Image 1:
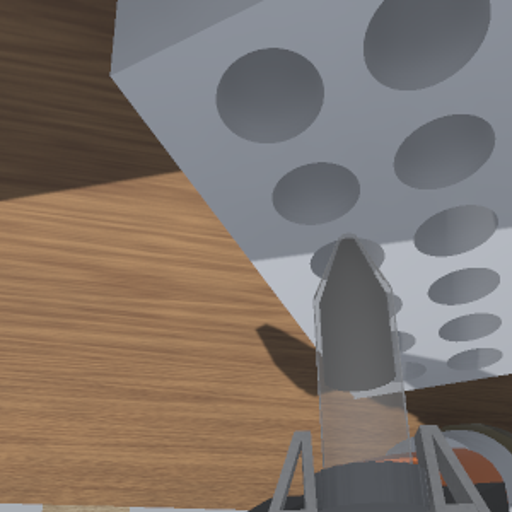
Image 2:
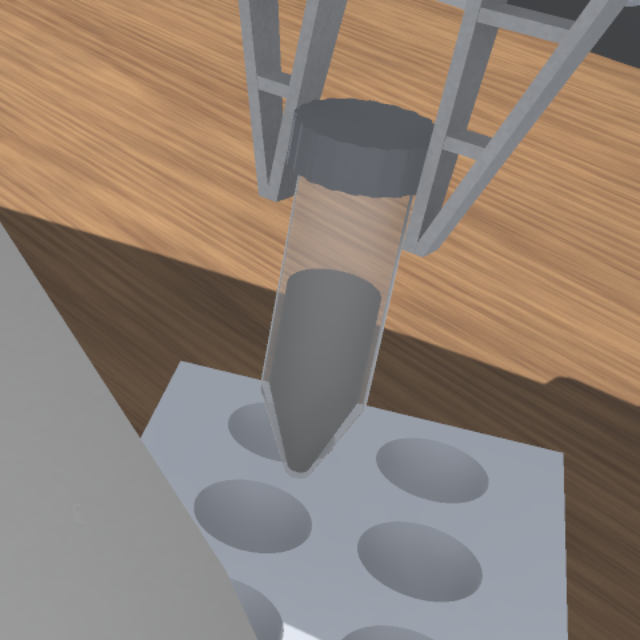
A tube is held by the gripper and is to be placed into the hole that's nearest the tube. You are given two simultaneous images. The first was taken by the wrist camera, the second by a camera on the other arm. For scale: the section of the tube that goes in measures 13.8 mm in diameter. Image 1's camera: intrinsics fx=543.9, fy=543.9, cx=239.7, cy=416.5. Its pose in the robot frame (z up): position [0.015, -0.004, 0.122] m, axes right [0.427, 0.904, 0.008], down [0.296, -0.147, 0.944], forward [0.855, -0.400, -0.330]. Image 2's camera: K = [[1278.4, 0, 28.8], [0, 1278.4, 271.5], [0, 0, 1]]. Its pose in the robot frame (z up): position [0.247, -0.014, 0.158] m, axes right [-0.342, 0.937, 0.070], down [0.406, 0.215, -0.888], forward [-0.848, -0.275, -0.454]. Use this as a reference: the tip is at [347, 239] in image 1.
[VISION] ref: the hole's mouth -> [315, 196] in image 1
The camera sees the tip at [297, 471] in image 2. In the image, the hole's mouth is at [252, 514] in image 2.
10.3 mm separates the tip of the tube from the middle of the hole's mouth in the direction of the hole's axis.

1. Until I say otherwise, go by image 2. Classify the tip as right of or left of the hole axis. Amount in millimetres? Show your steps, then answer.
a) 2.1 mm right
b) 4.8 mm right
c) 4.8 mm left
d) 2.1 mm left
Tip at [297, 471], hole at [252, 514]
Gap along the axis ≈ 10.3 mm
Pushed straight in, it lands at [285, 531]
Its miss has a component of 35.0 px right
Scale that way ≈ 7.3 px/mm
Offset = 35.0 / 7.3 = 4.8 mm
Answer: b

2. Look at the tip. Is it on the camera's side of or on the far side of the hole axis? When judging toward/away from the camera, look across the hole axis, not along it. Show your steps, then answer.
Image 2: tip at [297, 471], hole at [252, 514]
Image 1: tip at [347, 239], hole at [315, 196]
Let g be the gap along the axis, d the offset away from image 2's camera, and s the offset to the right in image 2
s ≈ 4.8 mm
In image 2 it looks 7.0 mm out along the axis: 0.81 g + 0.59 d - 0.01 s = 7.0
In image 1 it looks 8.0 mm out along the axis: 0.76 g - 0.62 d - 0.21 s = 8.0
Solving: g = 10.2 mm, d = -2.0 mm
Answer: Camera's side

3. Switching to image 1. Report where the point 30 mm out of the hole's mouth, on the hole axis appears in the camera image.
[325, 336]

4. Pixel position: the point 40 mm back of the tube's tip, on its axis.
[365, 448]

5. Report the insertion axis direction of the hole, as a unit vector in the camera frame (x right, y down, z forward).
[-0.01, -0.94, 0.33]

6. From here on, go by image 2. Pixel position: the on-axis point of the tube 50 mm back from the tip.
[367, 124]

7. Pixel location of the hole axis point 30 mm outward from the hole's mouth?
[286, 330]

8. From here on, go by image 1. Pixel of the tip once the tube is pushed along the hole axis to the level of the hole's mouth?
[343, 193]
